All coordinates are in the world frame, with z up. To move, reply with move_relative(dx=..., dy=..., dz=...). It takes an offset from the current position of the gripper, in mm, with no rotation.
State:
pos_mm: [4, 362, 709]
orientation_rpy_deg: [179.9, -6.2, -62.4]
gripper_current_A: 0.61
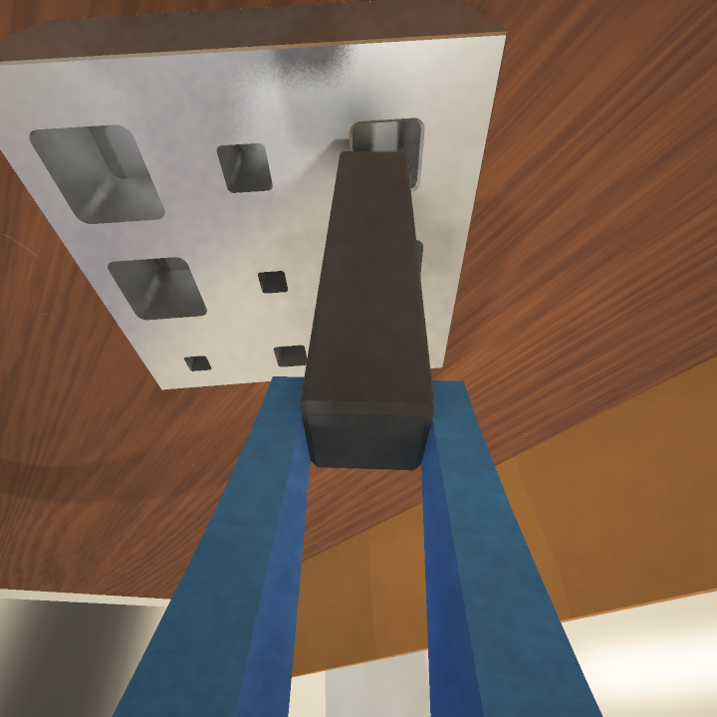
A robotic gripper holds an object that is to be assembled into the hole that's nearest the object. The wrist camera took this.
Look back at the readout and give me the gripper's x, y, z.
[4, 362, 709]
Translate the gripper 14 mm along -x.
move_relative(dx=-14, dy=0, dz=0)
